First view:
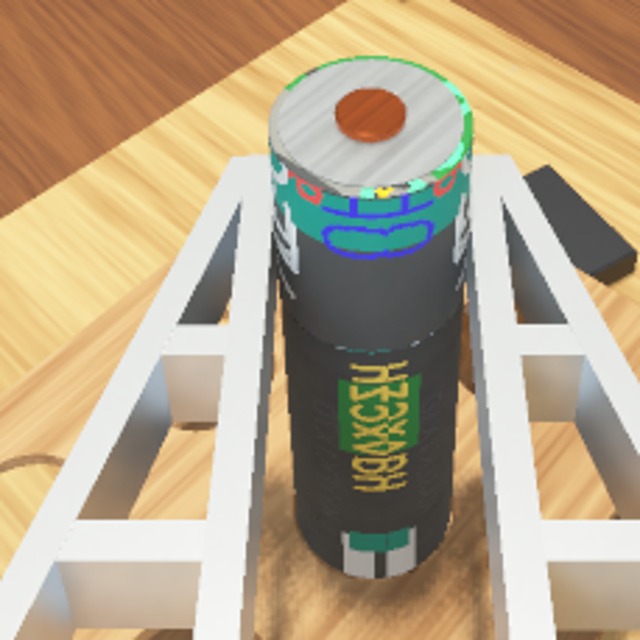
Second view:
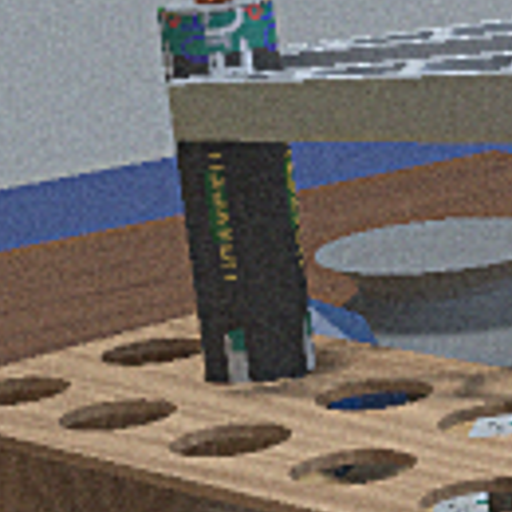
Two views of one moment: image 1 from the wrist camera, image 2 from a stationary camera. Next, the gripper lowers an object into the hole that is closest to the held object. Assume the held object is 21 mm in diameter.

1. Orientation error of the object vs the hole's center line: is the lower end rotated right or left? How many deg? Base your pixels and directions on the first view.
0°
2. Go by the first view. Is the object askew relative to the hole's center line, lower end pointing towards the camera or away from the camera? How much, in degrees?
0°
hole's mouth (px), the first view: (372, 503)
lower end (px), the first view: (373, 503)
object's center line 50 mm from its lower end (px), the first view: (371, 252)
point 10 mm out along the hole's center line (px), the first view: (372, 460)
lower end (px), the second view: (261, 371)
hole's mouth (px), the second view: (260, 372)
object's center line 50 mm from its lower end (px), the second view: (228, 110)
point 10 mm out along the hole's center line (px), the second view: (254, 321)
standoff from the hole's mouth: 0.2 mm
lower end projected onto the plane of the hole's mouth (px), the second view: (261, 372)
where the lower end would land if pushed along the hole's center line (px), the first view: (373, 504)
